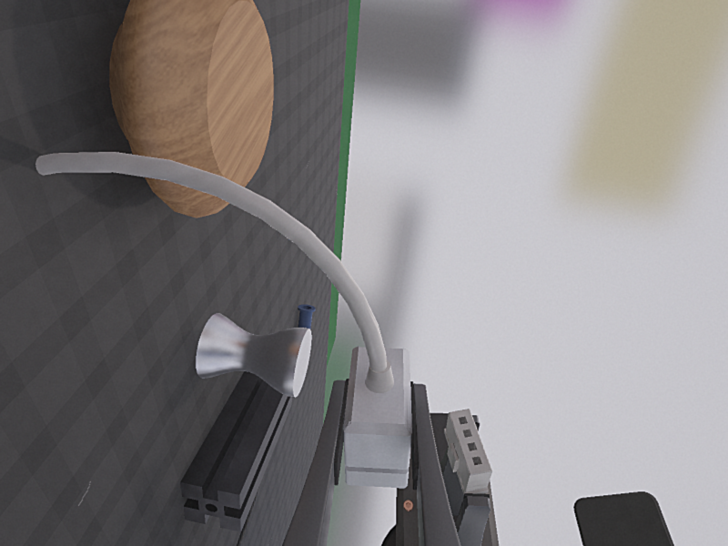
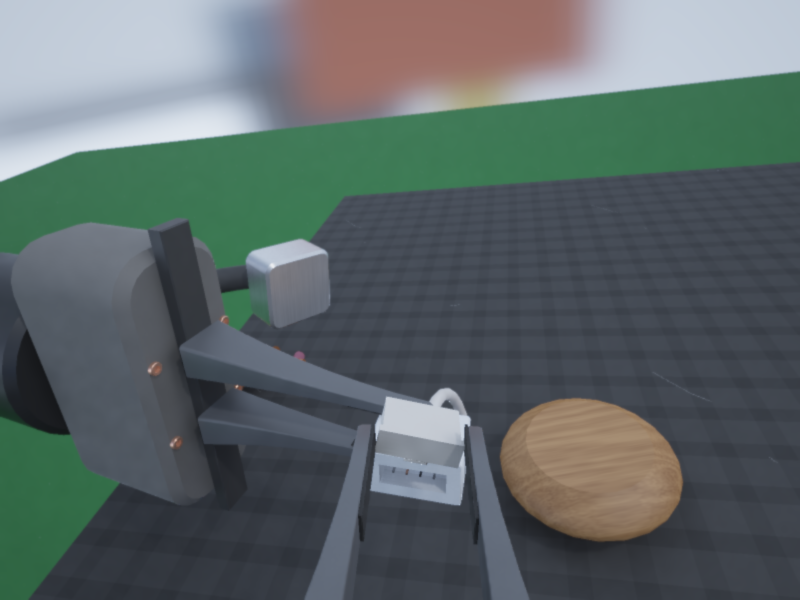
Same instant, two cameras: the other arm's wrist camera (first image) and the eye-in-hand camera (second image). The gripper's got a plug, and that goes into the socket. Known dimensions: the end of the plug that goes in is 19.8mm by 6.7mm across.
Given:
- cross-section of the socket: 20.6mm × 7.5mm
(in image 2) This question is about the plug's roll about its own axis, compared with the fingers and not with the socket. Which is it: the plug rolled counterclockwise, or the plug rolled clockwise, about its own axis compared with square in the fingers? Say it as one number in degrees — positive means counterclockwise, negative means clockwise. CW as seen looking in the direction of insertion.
-13
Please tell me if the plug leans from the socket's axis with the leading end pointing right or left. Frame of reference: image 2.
left
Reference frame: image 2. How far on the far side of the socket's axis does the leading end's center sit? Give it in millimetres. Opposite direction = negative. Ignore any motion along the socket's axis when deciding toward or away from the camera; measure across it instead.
-27
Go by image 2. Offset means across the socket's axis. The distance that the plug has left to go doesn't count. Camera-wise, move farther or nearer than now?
Farther
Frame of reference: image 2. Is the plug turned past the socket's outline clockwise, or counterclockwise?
clockwise
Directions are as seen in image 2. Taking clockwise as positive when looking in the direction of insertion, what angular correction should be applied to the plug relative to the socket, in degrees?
-13°
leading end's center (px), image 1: (469, 439)
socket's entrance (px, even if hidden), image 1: (378, 439)
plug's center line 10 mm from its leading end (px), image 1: (466, 454)
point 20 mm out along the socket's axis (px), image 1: (377, 478)
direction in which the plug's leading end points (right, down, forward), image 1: [-0.05, -0.71, -0.70]
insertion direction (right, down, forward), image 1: [0.00, -0.83, -0.56]
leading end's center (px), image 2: (419, 413)
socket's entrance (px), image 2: (412, 478)
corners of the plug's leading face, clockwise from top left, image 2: (386, 395), (458, 410), (452, 429), (381, 415)
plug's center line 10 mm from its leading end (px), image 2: (419, 437)
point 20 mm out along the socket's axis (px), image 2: (396, 535)
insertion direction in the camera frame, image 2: [0.23, -0.44, 0.87]
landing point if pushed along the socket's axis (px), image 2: (421, 408)
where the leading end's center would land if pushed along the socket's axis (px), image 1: (470, 435)
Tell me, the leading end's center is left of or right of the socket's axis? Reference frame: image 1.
right
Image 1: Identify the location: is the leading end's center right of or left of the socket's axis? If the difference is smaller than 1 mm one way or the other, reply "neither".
right
